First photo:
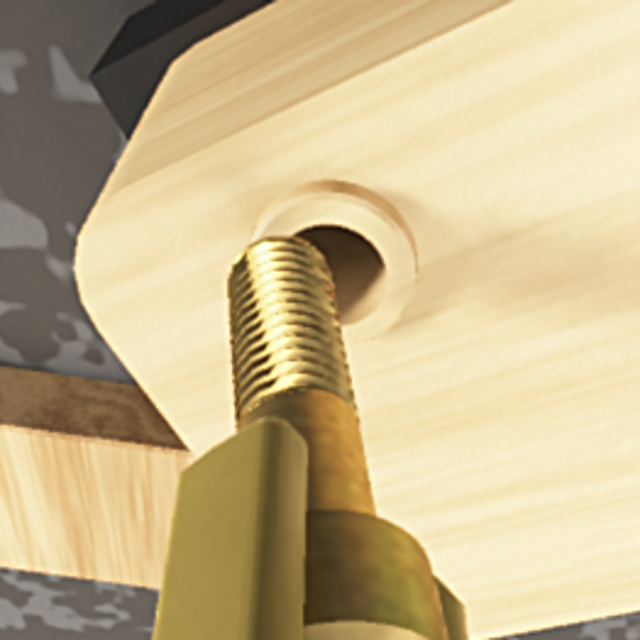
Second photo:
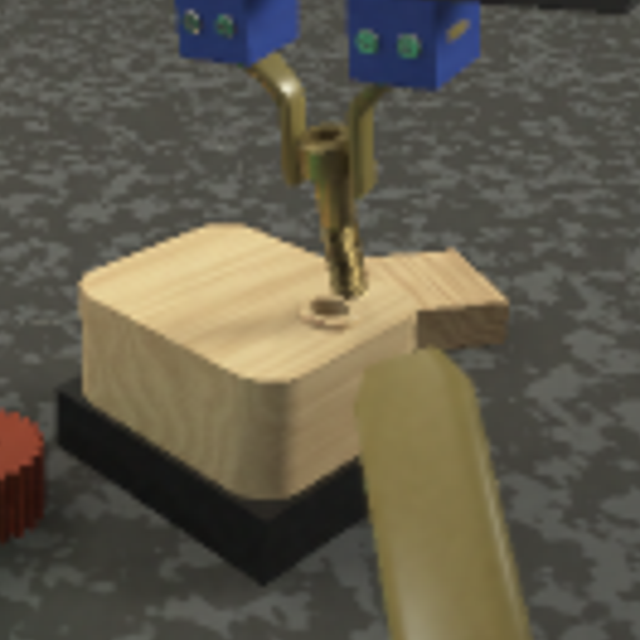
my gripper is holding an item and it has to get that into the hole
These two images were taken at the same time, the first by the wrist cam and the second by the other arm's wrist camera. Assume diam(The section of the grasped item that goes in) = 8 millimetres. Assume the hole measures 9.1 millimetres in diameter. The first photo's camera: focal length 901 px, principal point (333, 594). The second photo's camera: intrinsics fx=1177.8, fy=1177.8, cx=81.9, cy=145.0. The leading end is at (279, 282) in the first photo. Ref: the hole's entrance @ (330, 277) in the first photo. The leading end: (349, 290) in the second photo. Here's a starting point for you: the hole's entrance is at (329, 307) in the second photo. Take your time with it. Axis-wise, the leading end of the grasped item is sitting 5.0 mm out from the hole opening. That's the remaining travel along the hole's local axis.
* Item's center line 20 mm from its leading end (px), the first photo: (301, 464)
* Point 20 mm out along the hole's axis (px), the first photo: (297, 445)
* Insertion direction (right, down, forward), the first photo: [0.11, -0.77, 0.62]
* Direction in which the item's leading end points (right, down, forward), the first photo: [-0.11, -0.77, 0.63]
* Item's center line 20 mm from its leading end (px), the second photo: (337, 210)
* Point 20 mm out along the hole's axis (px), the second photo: (334, 224)
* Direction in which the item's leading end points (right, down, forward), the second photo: [0.22, 0.89, 0.39]
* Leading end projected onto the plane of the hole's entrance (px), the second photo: (348, 310)
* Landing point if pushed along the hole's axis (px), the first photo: (288, 246)
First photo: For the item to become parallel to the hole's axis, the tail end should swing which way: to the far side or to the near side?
Far side
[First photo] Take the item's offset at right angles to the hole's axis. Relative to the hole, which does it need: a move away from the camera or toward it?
away
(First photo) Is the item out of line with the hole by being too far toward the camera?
Yes
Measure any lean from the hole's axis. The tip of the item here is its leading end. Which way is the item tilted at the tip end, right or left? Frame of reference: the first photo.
Left
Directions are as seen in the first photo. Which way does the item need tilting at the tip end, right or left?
Right
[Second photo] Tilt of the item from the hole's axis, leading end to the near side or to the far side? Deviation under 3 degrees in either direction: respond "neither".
Far side
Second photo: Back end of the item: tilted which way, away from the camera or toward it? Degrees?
Toward the camera, 6°
